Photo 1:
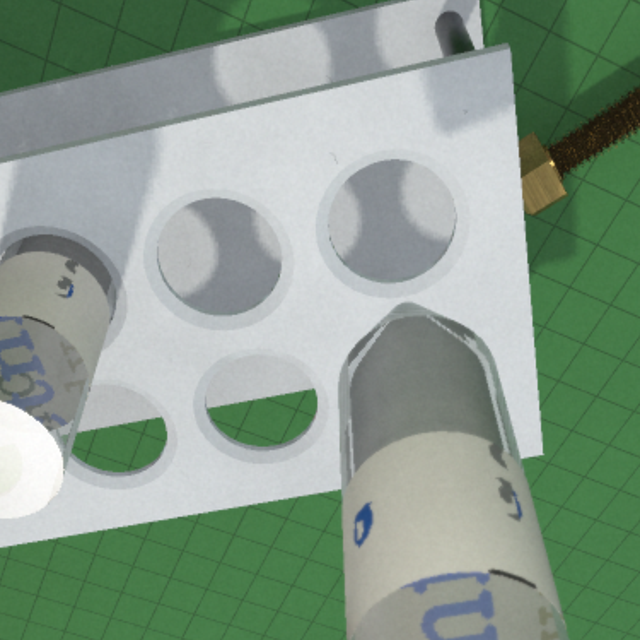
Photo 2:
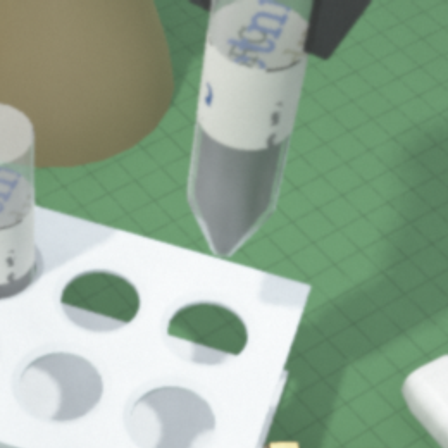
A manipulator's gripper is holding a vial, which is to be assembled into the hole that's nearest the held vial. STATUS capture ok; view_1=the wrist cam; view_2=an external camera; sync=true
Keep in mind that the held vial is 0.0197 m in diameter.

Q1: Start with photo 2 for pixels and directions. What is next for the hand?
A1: It's lined up and straight, so push it straight in.
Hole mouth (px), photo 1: [392, 227]
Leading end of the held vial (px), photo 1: [407, 318]
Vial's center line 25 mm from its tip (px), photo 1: [422, 421]
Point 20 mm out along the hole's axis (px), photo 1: [401, 285]
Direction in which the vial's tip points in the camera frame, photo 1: [0.00, -0.65, 0.76]
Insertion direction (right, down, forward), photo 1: [0.00, -0.66, 0.76]
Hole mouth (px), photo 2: [208, 328]
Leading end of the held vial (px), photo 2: [222, 249]
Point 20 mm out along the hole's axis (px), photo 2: [217, 277]
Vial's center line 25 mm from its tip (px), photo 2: [235, 172]
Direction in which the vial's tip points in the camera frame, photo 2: [-0.03, 0.55, 0.83]
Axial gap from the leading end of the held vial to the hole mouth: 30 mm
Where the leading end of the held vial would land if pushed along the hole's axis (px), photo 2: [209, 328]
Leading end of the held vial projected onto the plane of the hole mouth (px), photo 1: [393, 226]
